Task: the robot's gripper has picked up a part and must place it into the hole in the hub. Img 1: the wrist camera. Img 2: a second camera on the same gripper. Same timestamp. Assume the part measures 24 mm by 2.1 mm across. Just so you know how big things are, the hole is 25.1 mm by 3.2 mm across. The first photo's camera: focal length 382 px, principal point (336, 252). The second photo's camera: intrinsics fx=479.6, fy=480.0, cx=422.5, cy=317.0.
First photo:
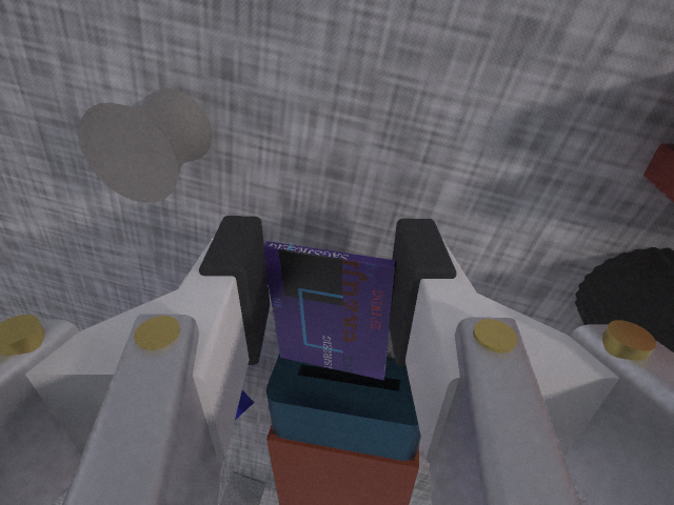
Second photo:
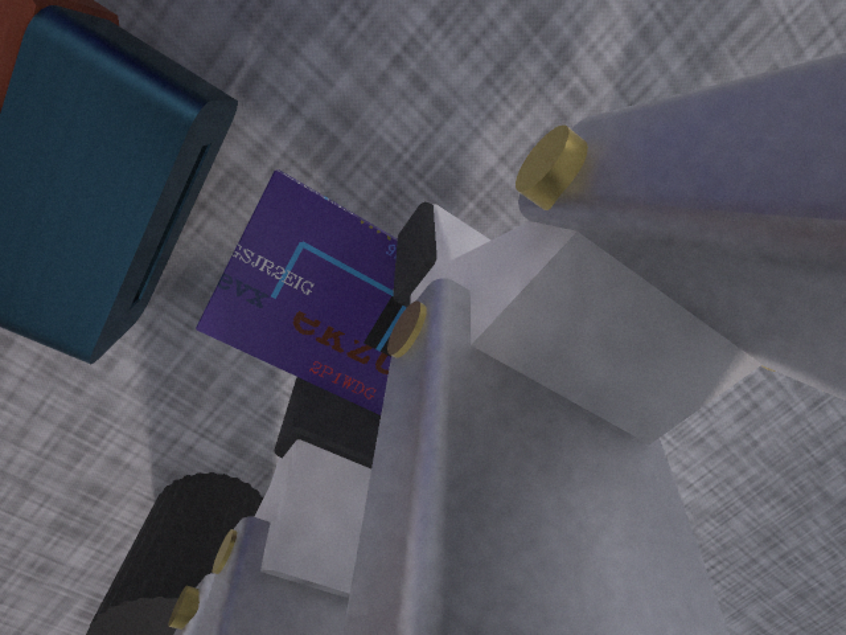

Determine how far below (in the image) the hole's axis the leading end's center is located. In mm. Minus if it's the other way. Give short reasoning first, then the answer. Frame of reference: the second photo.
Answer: Leading end at (234, 251), hole at (168, 229)
Gap along the axis ≈ 8.9 mm
Pushed straight in, it lands at (166, 215)
Its miss has a component of 11.7 px toward the top of the picture
Scale that way ≈ 7.74 px/mm
Offset = 11.7 / 7.74 = 1.5 mm
So: -1.5
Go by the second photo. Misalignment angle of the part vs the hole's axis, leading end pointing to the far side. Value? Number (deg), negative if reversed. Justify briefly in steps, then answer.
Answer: If it were straight, the part would be seen about 85° from end-on
It's seen about 83° from end-on
Its back end leans 85 - 83 = 2° to the near side, so its leading end points to the far side
So: +2
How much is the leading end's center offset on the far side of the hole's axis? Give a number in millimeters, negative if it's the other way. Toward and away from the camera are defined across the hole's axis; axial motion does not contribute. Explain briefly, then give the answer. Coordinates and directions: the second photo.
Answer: The second photo: leading end at (234, 251), hole at (168, 229)
The first photo: leading end at (331, 365), hole at (348, 376)
Let g be the gap along the axis, d the offset away from the second photo's camera, and s the offset downward in the second photo
s ≈ -1.5 mm
In the second photo it looks 7.8 mm out along the axis: 0.98 g + 0.19 d = 7.8
In the first photo it looks 2.3 mm out along the axis: 0.59 g + 0.7 d - 0.41 s = 2.3
Solving: g = 9.0 mm, d = -5.1 mm
So: -5.1
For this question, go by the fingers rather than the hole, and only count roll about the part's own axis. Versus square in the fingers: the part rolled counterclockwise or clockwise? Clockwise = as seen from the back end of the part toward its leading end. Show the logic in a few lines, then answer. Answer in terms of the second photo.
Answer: Across its leading end, its midline runs from (197, 326) to (276, 169)
Square in the fingers, that would run from (205, 315) to (269, 173)
So it's rolled about 15° clockwise
So: Clockwise
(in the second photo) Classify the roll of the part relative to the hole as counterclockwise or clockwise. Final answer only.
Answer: Clockwise
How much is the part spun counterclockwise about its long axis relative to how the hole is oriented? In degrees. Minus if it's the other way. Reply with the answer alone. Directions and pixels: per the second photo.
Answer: -5
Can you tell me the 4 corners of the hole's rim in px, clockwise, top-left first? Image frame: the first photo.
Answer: (301, 363), (400, 379), (399, 390), (297, 374)
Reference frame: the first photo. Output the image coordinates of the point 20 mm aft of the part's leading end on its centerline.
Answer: (329, 302)
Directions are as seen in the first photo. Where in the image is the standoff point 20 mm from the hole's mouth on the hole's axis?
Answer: (350, 319)
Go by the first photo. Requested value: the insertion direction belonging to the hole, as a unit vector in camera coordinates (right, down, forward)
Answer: [-0.01, 0.81, 0.59]
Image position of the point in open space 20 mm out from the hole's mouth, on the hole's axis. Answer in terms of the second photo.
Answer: (303, 299)
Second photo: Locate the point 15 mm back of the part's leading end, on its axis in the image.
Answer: (337, 304)
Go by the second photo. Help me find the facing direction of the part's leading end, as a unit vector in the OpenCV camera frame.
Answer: [-0.85, -0.46, -0.27]
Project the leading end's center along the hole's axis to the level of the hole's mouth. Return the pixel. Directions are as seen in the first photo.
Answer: (331, 388)
